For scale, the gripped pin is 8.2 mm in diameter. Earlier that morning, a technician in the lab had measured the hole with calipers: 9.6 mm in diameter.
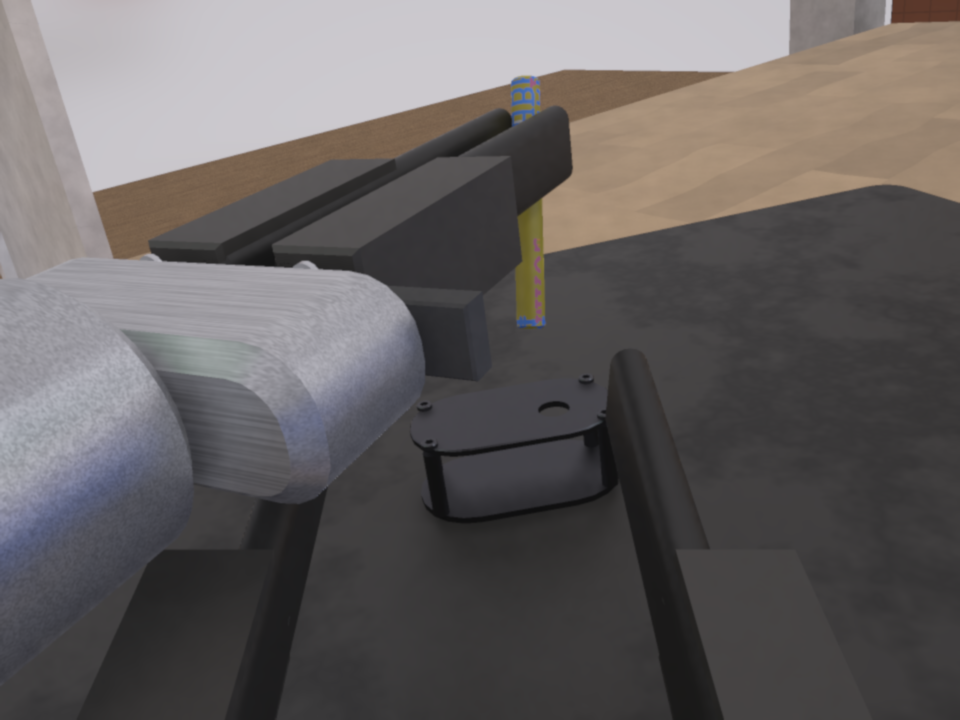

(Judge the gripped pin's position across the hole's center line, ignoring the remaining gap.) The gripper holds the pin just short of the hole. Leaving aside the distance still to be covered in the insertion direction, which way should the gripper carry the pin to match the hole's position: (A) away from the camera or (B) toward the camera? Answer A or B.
A
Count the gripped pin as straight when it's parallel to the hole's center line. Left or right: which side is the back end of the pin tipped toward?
Right
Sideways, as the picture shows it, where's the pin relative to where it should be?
Too far left
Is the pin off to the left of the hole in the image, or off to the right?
It's off to the left.
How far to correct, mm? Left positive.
-4.1 mm
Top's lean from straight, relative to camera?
24° away from the camera.
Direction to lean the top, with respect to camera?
Toward the camera.
